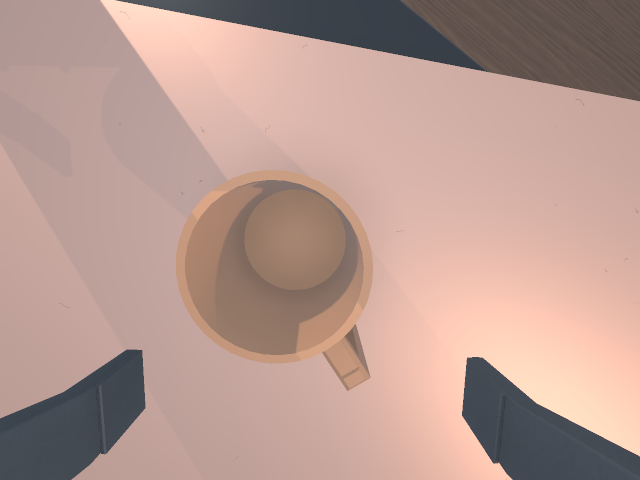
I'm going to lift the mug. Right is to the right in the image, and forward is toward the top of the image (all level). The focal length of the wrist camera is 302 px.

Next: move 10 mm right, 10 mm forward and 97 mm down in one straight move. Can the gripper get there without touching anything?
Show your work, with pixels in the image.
Path of the gripper's tip: (303, 382) to (327, 279)
Height above the table: 105 mm to 7 mm
After 82 mm, the body of the gripper hits the mug at (321, 342).
Answer: No

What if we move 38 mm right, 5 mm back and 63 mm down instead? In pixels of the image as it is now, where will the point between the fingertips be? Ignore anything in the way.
(380, 322)

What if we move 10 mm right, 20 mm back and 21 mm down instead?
(331, 397)
